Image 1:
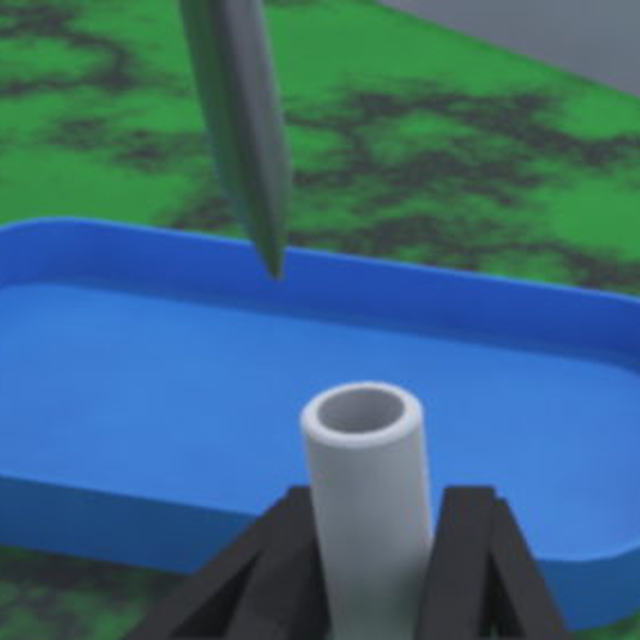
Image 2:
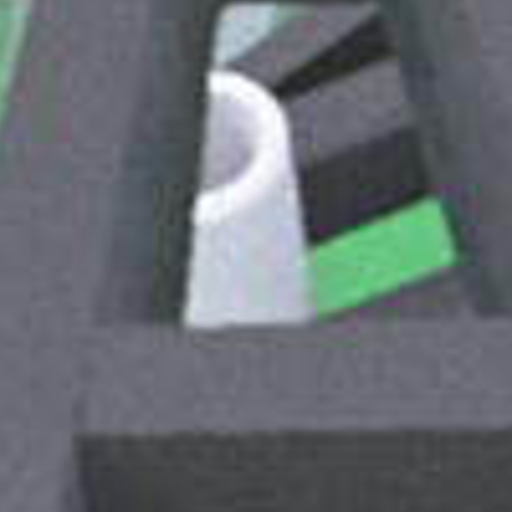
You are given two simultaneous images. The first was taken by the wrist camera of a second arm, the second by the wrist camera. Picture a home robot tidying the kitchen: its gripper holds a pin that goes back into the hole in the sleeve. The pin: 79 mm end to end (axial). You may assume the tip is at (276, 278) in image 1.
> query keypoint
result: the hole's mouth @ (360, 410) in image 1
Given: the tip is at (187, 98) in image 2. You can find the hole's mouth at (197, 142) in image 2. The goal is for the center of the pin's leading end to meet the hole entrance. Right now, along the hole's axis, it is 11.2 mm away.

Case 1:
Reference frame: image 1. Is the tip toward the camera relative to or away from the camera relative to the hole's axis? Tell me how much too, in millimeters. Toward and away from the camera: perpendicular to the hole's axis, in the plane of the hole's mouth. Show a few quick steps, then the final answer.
Image 1: tip at (276, 278), hole at (360, 410)
Image 2: tip at (187, 98), hole at (197, 142)
Let g be the gap along the axis, d the offset away from image 1's camera, and s the offset to the right in image 1
s ≈ -5.0 mm
In image 1 it looks 10.5 mm out along the axis: 0.86 g + 0.51 d + 0.01 s = 10.5
In image 2 it looks -0.1 mm across the axis (right is positive): -0.94 d - 0.33 s = -0.1
Solving: g = 11.2 mm, d = 1.9 mm
=> Away, 1.9 mm
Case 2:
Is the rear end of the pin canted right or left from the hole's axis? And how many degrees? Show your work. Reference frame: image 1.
Tip at (276, 278)
10 mm back along its center line: (250, 149)
If it were straight, that would be at (256, 149)
The difference has a component of 6.5 px left
At about 14.33 px/mm, that's 6.5 / 14.33 = 0.5 mm
Its rear end leans asin(0.5 / 10) = 3° that way, so its tip points right
=> Left, 3 degrees
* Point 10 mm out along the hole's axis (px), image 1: (347, 297)
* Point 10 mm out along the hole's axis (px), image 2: (176, 30)
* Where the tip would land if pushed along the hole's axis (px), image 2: (211, 223)
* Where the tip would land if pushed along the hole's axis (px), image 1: (296, 406)
